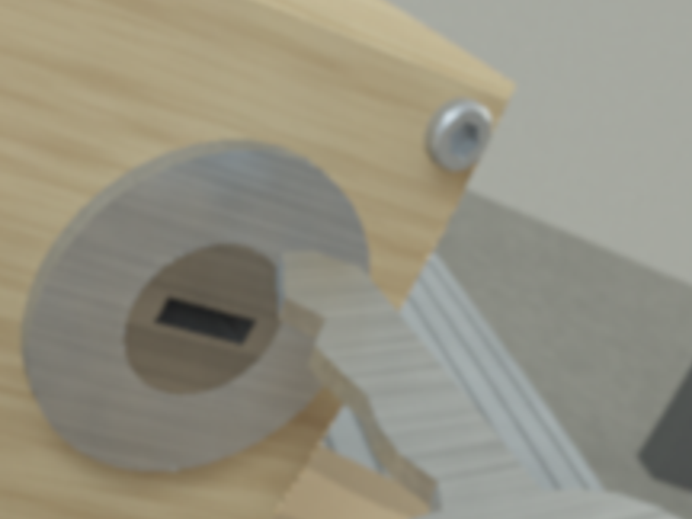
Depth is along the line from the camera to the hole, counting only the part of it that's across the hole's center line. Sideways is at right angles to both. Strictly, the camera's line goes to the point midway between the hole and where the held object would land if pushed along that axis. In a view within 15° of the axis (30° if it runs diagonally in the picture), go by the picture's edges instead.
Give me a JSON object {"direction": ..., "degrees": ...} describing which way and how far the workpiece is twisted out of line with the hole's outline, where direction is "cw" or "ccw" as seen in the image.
{"direction": "ccw", "degrees": 19}
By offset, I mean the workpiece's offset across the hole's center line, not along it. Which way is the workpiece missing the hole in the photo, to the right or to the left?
It's missing it to the right.
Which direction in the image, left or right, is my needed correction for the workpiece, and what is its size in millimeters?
Left, 8 mm
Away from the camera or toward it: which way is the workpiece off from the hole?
toward
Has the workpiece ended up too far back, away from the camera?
No
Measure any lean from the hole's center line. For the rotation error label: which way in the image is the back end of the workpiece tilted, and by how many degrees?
Left, 2°
